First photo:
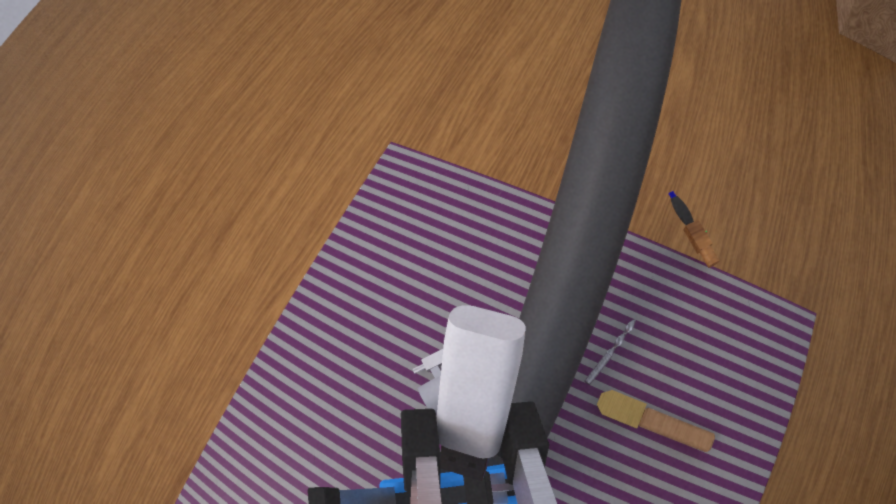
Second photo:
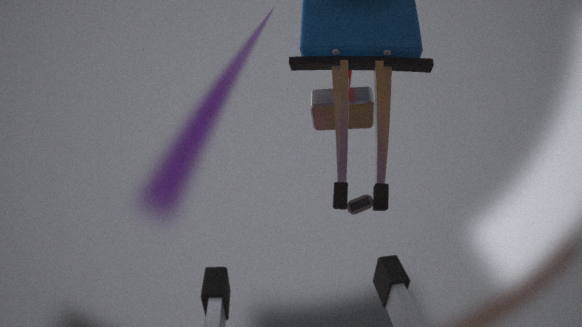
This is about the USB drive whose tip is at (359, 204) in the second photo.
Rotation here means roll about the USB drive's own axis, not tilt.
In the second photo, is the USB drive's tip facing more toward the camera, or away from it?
Toward

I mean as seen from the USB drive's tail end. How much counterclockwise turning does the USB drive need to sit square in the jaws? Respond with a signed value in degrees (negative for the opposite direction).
+25

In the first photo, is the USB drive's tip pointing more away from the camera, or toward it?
Away

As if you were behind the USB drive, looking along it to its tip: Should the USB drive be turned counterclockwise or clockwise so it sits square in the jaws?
Counterclockwise

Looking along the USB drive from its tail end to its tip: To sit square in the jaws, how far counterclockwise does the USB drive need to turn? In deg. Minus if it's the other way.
+25

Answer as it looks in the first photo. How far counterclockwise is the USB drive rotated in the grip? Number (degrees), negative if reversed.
-25
